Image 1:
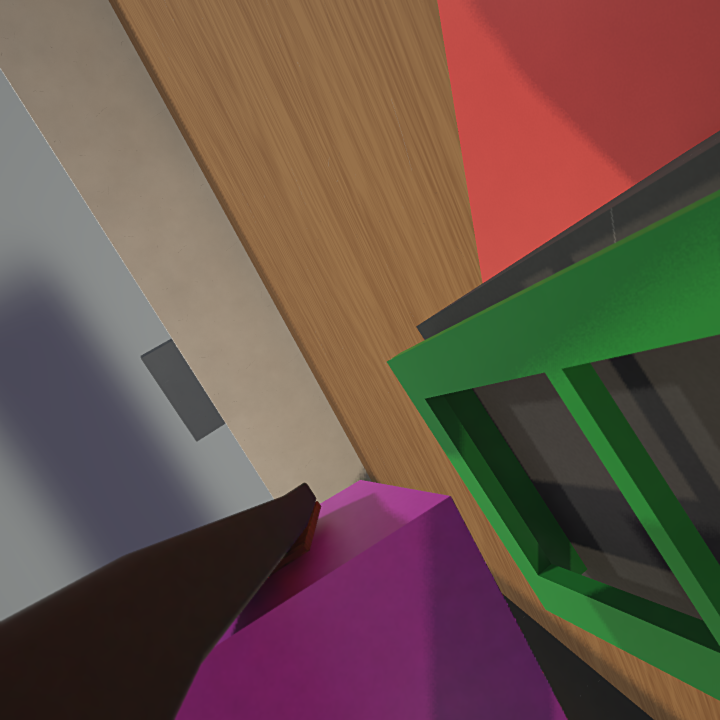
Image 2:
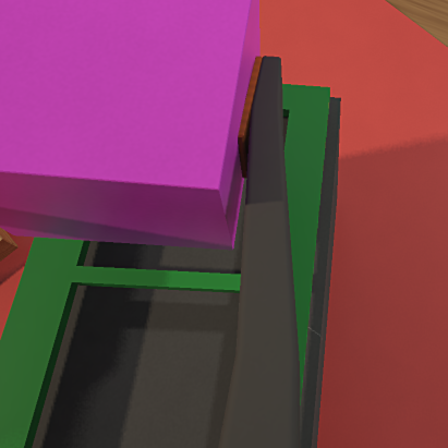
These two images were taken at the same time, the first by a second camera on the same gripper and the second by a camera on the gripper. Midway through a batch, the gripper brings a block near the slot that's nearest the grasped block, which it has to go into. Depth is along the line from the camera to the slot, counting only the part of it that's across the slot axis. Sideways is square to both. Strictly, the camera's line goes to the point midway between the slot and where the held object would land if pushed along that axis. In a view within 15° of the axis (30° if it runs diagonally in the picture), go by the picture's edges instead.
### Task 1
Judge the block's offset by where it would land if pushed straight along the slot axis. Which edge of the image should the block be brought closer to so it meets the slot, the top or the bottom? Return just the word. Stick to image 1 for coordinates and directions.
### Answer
top
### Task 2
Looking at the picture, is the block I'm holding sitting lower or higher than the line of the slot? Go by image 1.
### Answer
lower
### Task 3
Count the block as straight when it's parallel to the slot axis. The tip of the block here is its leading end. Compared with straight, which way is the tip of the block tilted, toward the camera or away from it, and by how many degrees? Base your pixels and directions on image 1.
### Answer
Away from the camera, 4°
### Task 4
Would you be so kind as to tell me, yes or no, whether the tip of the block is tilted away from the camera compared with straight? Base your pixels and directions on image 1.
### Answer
Yes
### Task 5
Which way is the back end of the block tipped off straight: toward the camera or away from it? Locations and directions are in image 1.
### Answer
The back end is tipped toward the camera.
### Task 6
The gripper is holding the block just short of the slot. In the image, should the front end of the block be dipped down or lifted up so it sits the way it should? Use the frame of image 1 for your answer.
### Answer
up
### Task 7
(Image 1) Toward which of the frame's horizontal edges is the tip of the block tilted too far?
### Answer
Toward the bottom edge
